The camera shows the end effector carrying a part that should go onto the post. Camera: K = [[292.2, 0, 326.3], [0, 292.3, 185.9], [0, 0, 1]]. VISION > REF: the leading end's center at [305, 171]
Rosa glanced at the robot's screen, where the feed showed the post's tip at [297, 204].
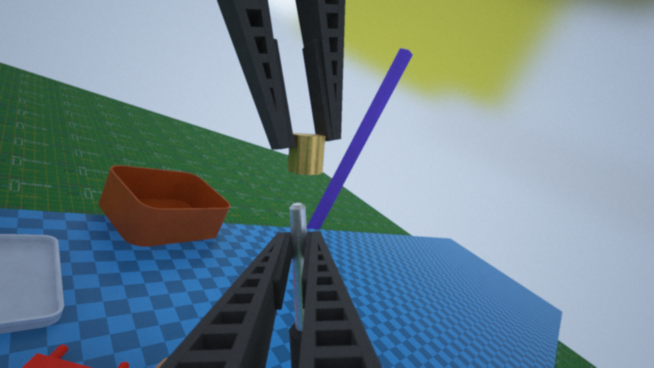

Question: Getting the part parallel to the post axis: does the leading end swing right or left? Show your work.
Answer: Leading end at [305, 171]
10 mm back along its center line: [306, 148]
If it were straight, that would be at [304, 148]
The difference has a component of 2.3 px right
At about 2.37 px/mm, that's 2.3 / 2.37 = 1.0 mm
Its back end leans asin(1.0 / 10) = 6° that way, so its leading end points left
So: right
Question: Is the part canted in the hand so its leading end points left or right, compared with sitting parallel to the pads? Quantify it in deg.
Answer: left, 10 degrees
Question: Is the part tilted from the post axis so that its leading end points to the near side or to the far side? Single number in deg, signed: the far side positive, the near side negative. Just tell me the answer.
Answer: 2
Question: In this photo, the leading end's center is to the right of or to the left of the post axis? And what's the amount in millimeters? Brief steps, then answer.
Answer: Leading end at [305, 171], post at [297, 204]
Gap along the axis ≈ 15.2 mm
Pushed straight on, it lands at [306, 205]
Its miss has a component of 9.2 px right
Scale that way ≈ 2.25 px/mm
Offset = 9.2 / 2.25 = 4.1 mm
So: right, 4.1 mm
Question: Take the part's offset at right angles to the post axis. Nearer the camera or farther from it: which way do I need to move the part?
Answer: Farther from it.
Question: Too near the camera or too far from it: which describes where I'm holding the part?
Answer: Too near the camera.
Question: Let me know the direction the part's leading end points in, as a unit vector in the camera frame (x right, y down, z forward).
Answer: [-0.08, 0.97, 0.24]
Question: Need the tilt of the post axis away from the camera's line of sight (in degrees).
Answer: 74 degrees
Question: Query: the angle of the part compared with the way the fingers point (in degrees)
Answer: 13 degrees
